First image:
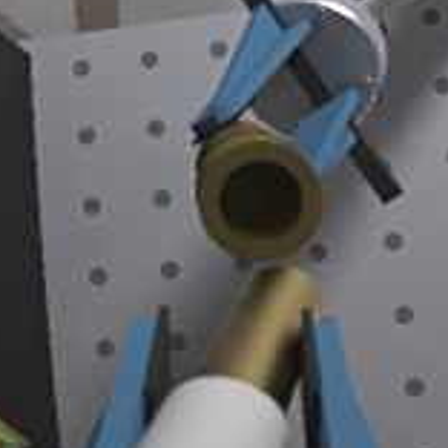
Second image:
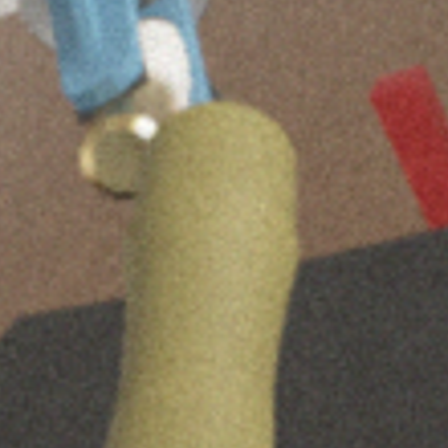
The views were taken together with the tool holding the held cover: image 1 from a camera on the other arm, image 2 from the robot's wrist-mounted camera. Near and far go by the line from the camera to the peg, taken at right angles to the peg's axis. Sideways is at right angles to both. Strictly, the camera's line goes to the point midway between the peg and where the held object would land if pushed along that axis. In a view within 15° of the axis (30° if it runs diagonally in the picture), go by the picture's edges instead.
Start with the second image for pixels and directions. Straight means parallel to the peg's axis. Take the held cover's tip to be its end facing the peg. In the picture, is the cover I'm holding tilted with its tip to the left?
No
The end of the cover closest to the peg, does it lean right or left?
It leans right.
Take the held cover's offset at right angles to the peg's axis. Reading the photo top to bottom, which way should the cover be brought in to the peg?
Toward the bottom
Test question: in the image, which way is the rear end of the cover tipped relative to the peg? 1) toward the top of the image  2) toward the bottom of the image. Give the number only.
2
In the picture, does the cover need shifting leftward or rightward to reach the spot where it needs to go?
It needs shifting leftward.
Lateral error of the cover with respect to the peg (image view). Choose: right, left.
Right
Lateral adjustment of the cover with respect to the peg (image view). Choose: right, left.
Left
